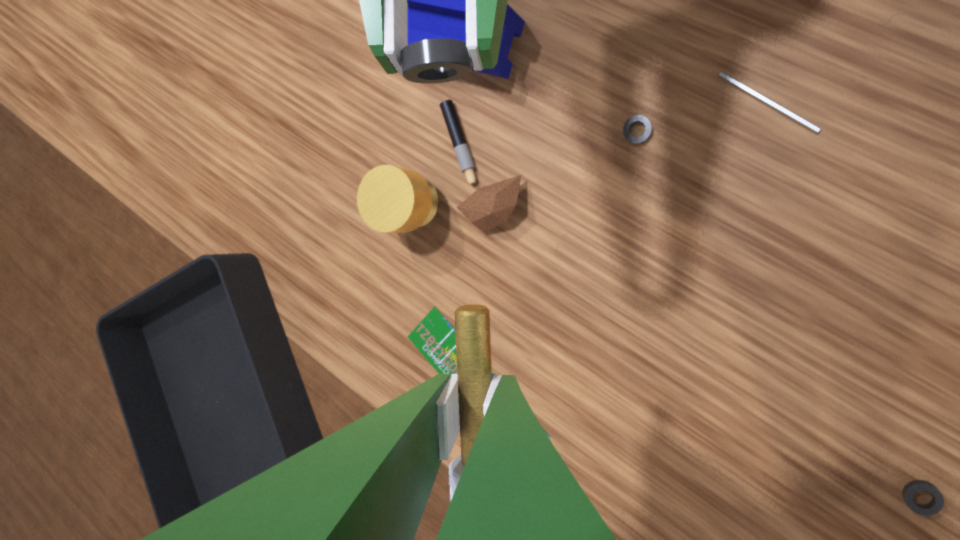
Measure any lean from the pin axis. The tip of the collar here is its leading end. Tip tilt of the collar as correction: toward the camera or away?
As correction, the tip should be tilted 8° away from the camera.
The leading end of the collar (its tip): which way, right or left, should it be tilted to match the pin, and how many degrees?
Left, 3°
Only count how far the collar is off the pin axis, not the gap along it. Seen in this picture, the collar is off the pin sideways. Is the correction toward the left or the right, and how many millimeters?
Toward the right, 5.5 mm
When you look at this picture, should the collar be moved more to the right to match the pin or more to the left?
right
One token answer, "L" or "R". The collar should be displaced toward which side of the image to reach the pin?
R
